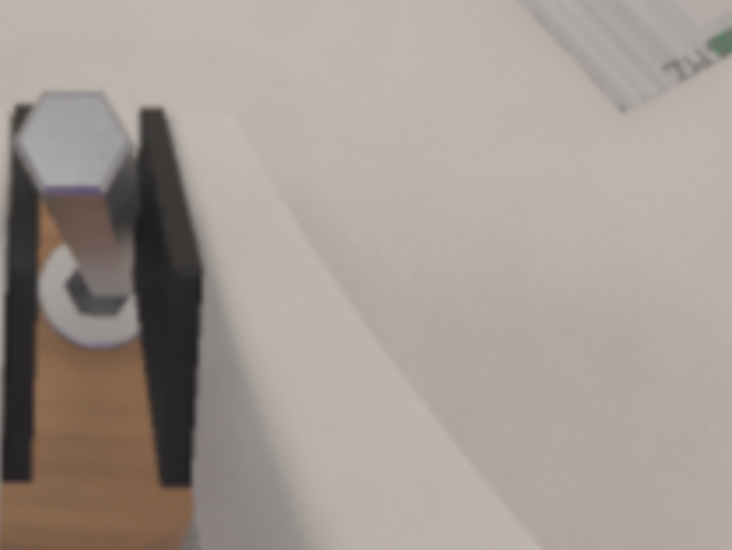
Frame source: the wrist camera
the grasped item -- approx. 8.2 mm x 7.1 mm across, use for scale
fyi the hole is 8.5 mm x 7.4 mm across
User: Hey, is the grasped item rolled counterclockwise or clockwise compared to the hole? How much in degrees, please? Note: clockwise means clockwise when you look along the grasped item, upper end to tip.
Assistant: 2° counterclockwise

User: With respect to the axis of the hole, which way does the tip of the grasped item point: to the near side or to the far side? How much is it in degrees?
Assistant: 19° to the far side

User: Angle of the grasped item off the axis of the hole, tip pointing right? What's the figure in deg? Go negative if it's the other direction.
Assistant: 3

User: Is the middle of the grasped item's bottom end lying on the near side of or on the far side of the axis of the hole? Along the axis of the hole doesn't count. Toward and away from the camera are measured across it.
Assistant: Near side

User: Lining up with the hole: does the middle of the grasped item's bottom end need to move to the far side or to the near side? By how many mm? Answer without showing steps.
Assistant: 1.2 mm to the far side

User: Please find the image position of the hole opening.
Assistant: (99, 287)

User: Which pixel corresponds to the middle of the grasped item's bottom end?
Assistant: (111, 265)

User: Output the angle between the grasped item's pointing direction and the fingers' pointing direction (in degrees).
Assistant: 32

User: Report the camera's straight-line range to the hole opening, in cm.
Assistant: 18.1 cm

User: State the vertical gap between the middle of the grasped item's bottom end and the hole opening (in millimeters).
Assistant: 9.1

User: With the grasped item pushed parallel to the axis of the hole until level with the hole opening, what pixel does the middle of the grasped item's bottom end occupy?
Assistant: (107, 297)

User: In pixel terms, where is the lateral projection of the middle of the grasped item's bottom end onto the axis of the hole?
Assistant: (103, 254)
